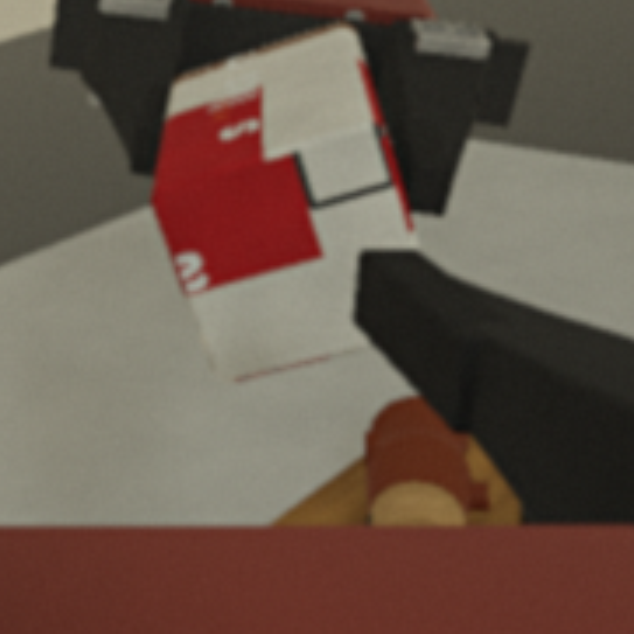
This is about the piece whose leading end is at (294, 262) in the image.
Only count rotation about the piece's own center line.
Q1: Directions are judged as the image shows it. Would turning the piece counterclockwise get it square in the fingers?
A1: no
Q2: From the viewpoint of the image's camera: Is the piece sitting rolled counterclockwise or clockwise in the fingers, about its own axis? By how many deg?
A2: counterclockwise, 27 deg
